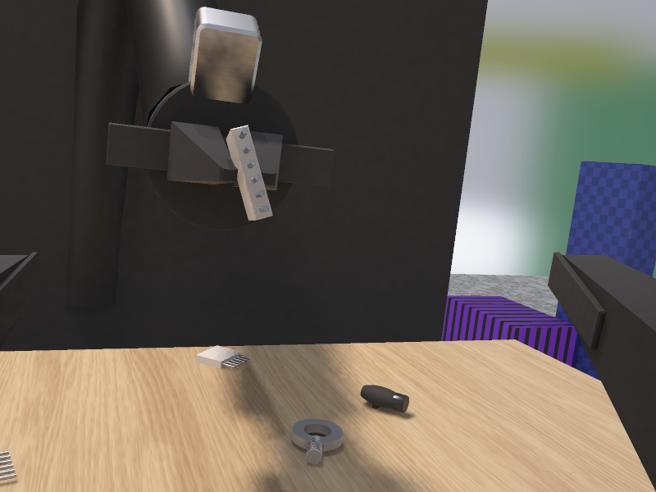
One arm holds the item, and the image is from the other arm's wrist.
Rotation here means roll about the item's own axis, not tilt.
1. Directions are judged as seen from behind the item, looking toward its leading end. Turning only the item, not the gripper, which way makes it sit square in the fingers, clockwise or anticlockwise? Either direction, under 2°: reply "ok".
anticlockwise
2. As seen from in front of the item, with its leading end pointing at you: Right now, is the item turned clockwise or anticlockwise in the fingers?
anticlockwise
